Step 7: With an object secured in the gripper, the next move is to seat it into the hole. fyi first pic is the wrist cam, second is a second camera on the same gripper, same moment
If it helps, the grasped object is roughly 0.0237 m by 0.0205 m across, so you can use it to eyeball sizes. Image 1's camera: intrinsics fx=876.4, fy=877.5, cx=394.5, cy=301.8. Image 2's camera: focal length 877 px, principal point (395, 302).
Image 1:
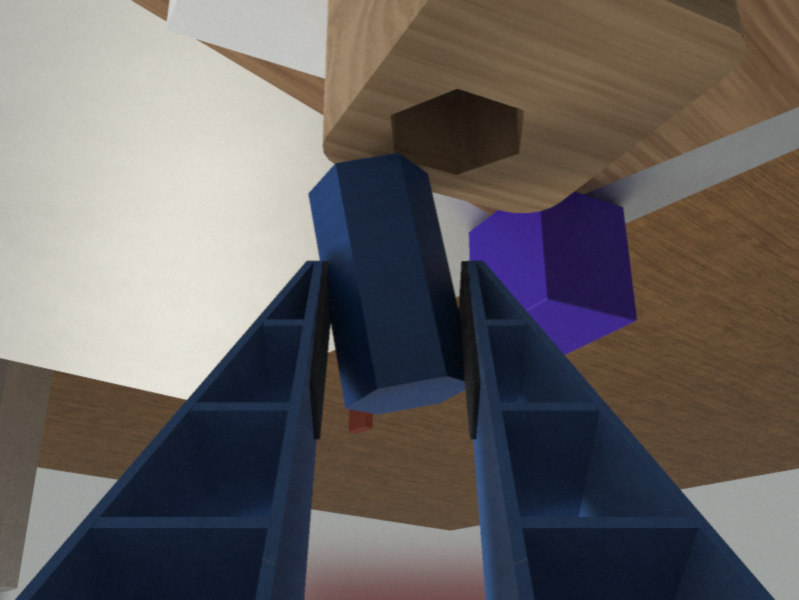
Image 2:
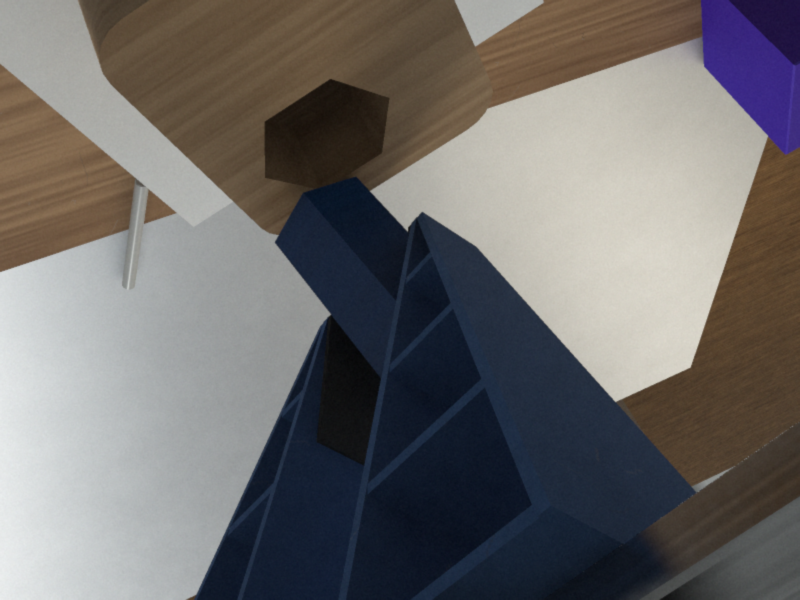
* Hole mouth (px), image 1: (456, 135)
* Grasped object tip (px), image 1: (368, 183)
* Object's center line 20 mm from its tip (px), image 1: (387, 278)
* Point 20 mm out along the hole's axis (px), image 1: (460, 230)
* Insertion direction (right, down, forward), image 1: [0.00, -0.91, 0.40]
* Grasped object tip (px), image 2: (327, 224)
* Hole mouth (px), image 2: (326, 138)
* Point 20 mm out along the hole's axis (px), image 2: (366, 214)
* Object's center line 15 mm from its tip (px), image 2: (366, 271)
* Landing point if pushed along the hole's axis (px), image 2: (320, 211)
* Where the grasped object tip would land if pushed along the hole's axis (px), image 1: (368, 166)
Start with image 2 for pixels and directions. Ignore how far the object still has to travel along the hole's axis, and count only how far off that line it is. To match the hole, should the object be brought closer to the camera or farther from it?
Closer
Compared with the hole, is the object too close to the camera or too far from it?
Too far
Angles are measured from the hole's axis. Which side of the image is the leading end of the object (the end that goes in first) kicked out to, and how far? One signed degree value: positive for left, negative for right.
11°
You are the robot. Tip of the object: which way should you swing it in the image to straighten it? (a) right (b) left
a
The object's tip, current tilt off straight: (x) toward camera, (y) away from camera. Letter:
y
